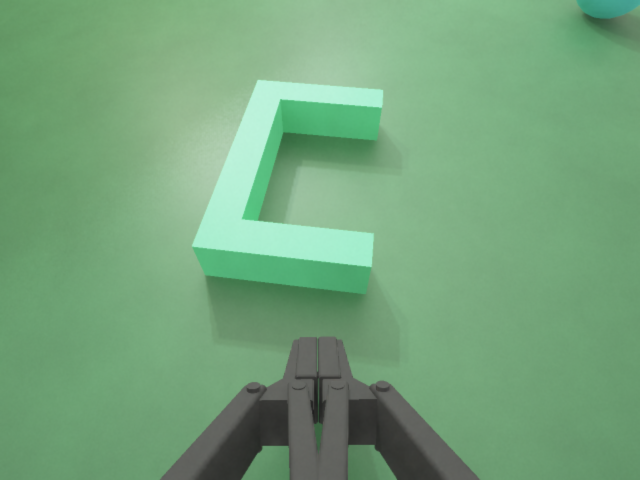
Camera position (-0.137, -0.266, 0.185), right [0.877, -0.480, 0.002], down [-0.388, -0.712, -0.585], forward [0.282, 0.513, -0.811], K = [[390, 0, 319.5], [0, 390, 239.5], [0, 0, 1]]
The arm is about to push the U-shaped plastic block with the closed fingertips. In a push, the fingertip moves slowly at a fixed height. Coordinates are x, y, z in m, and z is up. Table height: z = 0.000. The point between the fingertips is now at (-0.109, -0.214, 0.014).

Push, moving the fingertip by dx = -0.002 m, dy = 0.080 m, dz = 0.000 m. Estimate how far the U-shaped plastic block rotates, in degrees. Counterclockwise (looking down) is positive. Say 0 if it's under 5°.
-9

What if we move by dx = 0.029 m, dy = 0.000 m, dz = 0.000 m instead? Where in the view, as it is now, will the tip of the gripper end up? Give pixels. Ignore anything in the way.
(372, 327)

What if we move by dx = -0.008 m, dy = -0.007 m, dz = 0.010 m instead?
(308, 372)
